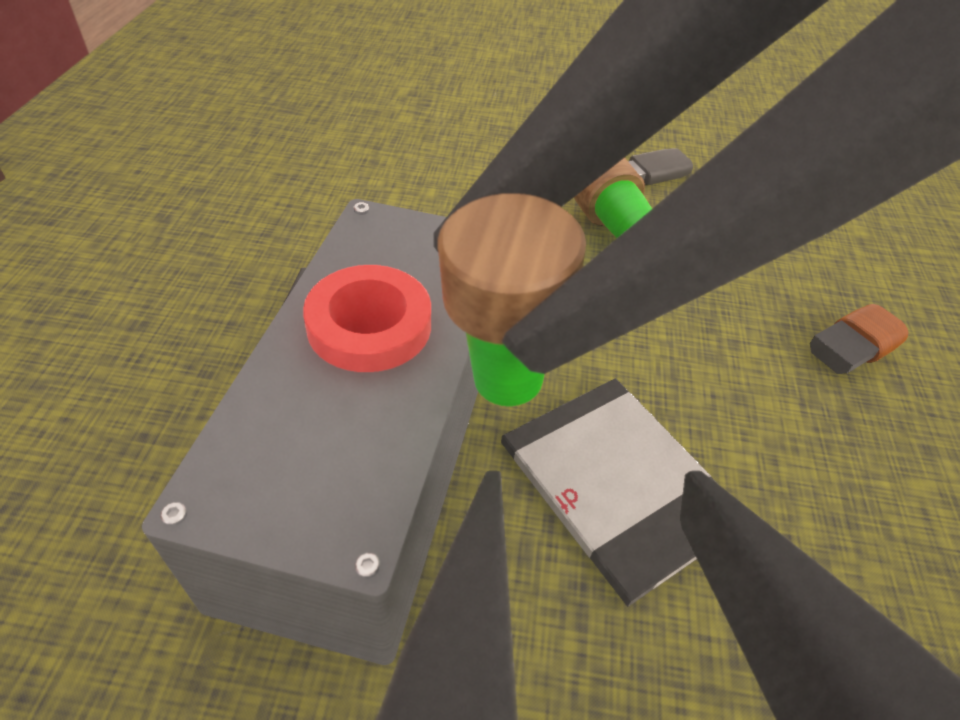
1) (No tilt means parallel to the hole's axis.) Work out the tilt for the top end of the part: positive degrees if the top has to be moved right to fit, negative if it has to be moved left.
+5°

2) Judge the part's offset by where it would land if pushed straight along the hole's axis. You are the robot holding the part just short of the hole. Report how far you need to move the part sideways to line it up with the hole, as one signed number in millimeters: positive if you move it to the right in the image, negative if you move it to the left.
-36.2 mm

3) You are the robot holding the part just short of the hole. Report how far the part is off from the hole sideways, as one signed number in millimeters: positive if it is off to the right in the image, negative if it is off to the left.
+36.2 mm

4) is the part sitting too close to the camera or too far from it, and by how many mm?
too close to the camera, 26.6 mm

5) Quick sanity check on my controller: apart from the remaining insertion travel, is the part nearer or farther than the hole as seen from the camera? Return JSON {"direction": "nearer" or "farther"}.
{"direction": "nearer"}

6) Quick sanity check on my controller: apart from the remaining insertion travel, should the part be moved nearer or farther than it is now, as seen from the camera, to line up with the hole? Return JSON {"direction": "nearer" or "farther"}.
{"direction": "farther"}

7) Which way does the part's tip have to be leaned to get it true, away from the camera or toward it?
Toward

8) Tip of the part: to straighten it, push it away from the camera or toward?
Toward
